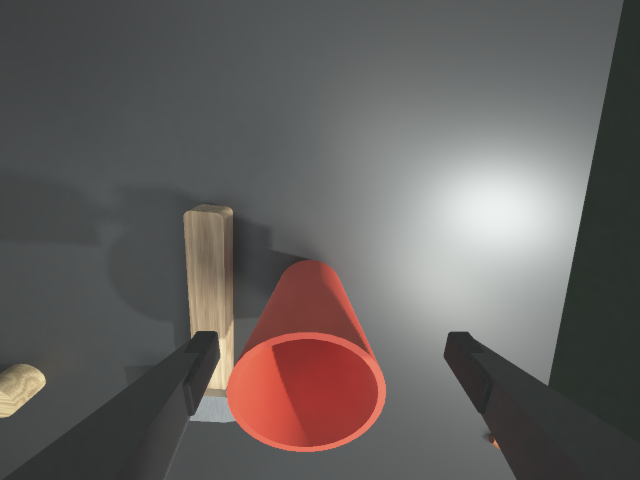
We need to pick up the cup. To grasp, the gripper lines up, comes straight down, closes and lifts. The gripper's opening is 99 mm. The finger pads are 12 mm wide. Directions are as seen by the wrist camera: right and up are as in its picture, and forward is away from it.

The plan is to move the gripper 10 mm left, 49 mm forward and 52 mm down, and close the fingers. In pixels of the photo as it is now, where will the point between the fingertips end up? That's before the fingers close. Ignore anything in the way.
(313, 397)

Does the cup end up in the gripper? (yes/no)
no

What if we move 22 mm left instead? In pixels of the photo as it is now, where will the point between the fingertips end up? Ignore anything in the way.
(284, 344)

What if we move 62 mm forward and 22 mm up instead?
(328, 275)

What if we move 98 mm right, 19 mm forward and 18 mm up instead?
(523, 294)

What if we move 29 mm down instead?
(333, 411)
